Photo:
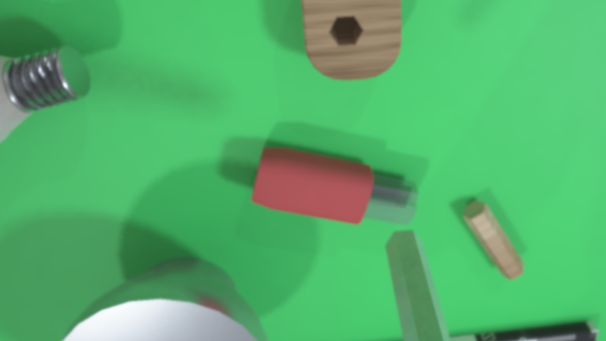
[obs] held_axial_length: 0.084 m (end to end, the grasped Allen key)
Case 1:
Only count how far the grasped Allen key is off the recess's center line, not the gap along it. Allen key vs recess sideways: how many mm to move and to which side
2.0 mm, left
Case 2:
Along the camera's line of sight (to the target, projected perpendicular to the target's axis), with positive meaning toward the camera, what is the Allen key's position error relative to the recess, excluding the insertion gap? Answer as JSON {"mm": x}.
{"mm": -37.7}
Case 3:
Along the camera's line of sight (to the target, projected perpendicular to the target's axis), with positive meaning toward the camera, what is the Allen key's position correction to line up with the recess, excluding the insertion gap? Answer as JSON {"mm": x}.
{"mm": 37.7}
